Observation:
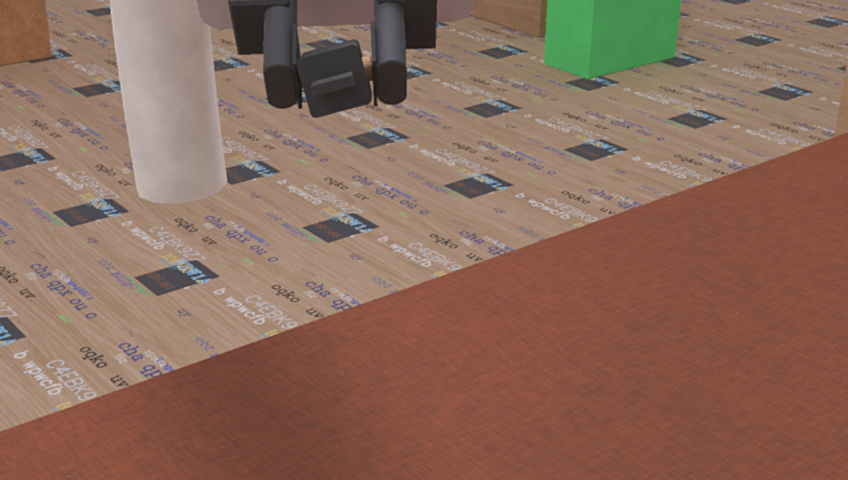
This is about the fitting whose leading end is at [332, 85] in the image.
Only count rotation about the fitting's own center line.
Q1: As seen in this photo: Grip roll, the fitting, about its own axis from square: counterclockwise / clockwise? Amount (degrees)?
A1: counterclockwise, 12.8°
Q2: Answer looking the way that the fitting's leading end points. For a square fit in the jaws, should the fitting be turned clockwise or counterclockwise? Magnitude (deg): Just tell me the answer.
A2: counterclockwise, 12.8°
